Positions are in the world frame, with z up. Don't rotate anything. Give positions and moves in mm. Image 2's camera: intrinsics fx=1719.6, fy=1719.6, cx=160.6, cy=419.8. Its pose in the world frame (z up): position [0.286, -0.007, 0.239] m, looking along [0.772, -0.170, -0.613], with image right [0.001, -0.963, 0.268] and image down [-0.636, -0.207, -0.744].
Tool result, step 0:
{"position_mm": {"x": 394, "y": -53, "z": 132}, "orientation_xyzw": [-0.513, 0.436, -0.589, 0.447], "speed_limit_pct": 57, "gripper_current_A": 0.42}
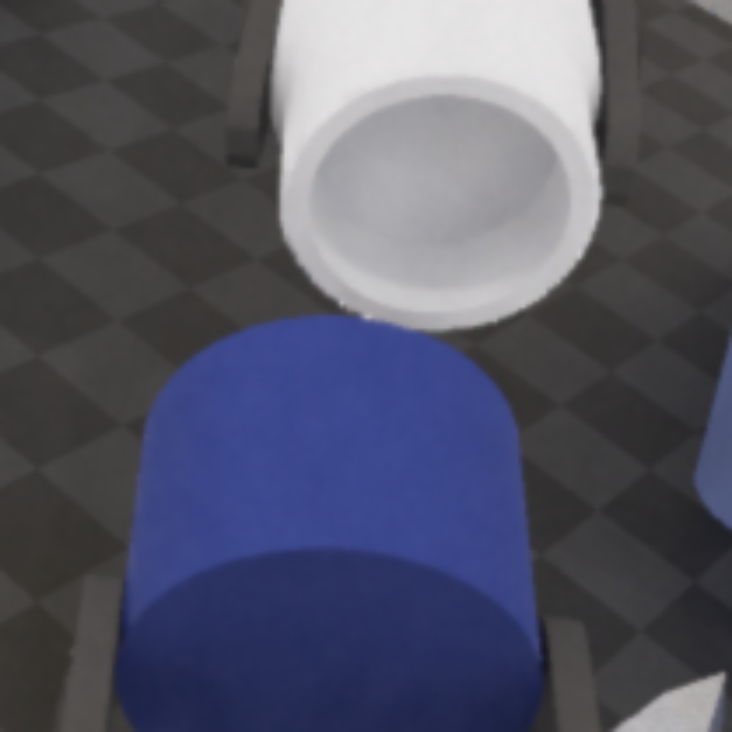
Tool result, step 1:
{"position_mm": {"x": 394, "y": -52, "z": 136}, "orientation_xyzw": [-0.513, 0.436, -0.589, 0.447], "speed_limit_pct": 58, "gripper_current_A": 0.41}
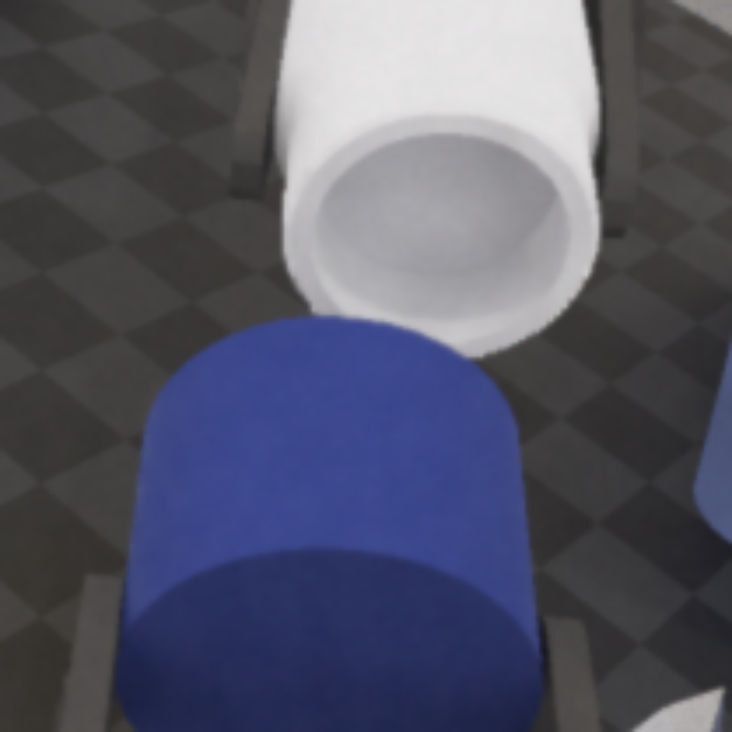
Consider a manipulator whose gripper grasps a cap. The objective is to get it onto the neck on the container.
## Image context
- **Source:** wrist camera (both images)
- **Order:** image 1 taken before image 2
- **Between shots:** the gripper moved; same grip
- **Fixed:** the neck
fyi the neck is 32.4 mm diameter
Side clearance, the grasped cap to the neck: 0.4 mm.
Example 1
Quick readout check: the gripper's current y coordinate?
-52

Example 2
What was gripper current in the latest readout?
0.41 A

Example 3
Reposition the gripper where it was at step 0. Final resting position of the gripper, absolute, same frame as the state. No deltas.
{"x": 394, "y": -53, "z": 132}
